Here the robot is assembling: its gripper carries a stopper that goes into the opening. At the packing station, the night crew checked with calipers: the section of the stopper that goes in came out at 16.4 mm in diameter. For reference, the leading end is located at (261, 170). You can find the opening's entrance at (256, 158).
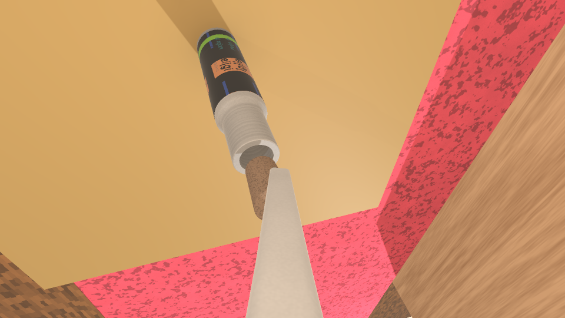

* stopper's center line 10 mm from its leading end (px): (265, 181)
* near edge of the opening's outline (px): (252, 146)
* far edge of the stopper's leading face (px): (265, 182)
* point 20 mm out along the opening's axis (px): (267, 188)
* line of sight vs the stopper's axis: 32.8°
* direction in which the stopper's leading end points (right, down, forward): [-0.26, -0.48, 0.84]
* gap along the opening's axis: 6.6 mm
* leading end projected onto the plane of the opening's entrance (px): (257, 160)
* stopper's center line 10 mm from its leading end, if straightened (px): (266, 185)
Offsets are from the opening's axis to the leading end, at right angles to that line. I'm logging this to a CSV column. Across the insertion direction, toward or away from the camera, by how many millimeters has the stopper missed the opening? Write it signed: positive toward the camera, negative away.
-1.8
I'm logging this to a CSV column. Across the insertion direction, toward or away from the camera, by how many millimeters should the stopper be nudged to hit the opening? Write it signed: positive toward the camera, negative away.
1.8
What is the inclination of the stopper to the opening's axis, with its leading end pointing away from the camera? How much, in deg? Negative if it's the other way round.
15.1
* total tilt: 15.1°
